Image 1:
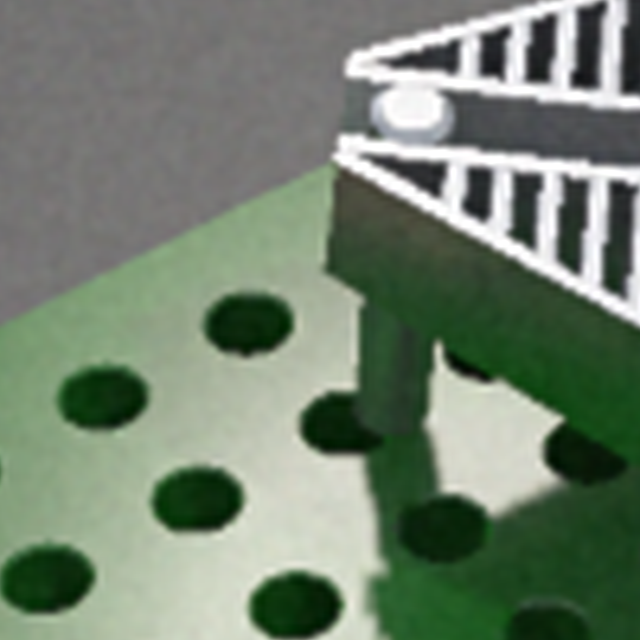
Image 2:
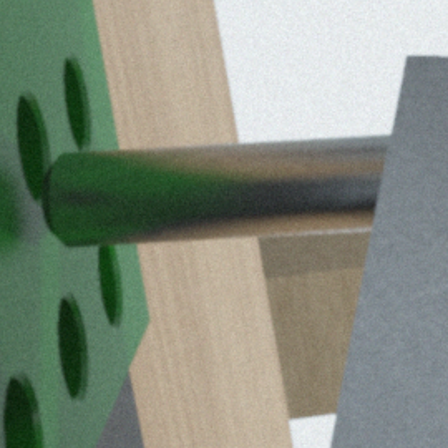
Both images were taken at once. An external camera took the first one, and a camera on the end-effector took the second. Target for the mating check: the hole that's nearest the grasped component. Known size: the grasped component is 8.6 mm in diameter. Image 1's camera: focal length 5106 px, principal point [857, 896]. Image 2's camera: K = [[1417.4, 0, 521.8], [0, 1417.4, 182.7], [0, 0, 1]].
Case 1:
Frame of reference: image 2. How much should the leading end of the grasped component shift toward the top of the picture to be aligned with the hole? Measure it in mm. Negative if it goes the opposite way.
5.0
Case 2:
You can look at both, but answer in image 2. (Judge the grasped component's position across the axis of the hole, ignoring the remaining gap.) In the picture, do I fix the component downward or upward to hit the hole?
Fix it upward in the picture.
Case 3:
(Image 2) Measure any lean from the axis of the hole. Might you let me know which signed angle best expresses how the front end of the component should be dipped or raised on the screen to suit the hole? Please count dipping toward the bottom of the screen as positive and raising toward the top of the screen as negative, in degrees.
+3°
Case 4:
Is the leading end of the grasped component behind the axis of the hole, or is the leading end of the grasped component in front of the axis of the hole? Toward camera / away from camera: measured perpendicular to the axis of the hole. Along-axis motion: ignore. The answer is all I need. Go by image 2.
In front
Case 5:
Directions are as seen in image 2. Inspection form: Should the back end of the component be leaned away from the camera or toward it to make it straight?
The back end should be leaned 7° away from the camera.
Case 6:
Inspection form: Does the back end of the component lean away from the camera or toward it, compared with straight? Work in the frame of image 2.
The back end leans 7° toward the camera.
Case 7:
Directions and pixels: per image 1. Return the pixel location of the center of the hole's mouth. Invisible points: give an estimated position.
[344, 423]
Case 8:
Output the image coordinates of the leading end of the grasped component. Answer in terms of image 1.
[392, 413]
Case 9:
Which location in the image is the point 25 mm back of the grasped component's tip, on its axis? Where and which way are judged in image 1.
[402, 269]
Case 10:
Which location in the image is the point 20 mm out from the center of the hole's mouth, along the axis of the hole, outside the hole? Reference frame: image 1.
[333, 297]
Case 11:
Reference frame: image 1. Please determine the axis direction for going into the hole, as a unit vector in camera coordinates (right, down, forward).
[-0.02, 0.62, 0.78]
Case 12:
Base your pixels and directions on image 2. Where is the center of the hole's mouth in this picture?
[34, 147]
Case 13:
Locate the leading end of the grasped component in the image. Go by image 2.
[53, 201]
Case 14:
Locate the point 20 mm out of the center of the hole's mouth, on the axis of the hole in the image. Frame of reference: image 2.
[253, 122]
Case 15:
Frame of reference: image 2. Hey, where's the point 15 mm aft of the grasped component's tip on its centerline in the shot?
[217, 191]
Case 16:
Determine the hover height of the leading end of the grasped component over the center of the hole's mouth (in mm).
1.6
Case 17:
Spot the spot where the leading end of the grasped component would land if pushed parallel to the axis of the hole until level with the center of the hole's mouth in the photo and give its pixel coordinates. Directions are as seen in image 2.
[35, 203]
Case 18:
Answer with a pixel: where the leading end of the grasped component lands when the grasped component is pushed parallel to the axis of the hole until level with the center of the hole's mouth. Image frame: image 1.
[393, 423]
